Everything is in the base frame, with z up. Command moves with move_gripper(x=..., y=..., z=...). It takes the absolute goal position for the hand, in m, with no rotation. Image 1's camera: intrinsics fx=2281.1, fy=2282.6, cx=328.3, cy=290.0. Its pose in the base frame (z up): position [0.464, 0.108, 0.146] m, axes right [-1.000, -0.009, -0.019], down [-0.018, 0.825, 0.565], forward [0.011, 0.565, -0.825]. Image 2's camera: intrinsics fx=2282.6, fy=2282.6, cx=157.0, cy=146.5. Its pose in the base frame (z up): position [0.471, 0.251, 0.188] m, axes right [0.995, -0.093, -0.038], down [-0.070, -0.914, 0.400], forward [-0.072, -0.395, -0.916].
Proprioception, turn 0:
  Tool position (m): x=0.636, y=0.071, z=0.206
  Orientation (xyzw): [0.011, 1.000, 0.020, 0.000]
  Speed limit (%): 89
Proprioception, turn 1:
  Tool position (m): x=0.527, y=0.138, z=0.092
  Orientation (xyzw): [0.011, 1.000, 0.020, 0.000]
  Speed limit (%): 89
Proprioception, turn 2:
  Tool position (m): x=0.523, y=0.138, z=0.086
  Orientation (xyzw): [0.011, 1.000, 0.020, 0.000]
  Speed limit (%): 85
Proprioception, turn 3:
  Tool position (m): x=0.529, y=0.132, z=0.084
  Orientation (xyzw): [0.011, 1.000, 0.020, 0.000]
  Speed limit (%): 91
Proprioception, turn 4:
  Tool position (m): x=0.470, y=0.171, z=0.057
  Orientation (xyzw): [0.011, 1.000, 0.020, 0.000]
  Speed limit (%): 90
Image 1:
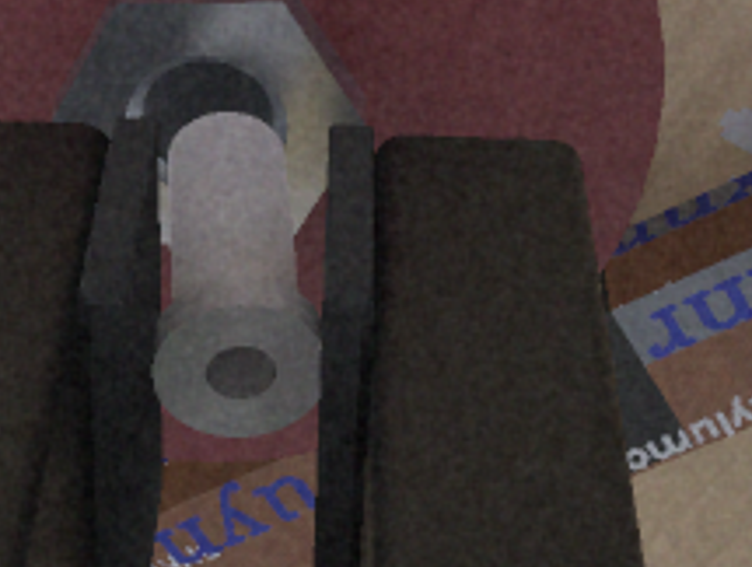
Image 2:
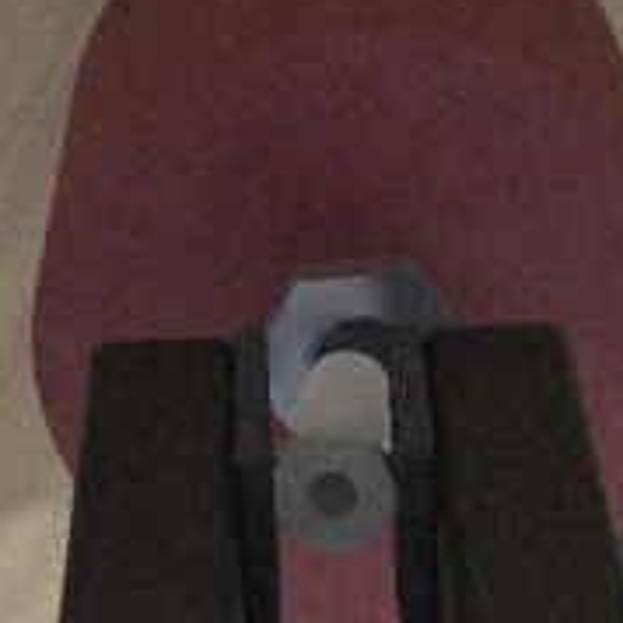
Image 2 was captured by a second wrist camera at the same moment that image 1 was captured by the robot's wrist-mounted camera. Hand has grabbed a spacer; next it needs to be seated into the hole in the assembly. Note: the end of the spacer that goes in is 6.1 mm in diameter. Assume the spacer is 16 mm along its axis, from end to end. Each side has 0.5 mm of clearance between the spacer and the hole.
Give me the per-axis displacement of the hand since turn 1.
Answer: x=-0.057, y=0.033, z=-0.035

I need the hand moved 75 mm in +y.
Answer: move_gripper(x=0.470, y=0.246, z=0.057)

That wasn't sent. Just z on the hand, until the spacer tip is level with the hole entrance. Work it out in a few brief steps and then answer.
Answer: Now at x=0.470, y=0.171, z=0.057
Move by x=0.000, y=0.000, z=-0.003
x: 0.470 + 0.000 = 0.470
y: 0.171 + 0.000 = 0.171
z: 0.057 - 0.003 = 0.054
So: move_gripper(x=0.470, y=0.171, z=0.054)
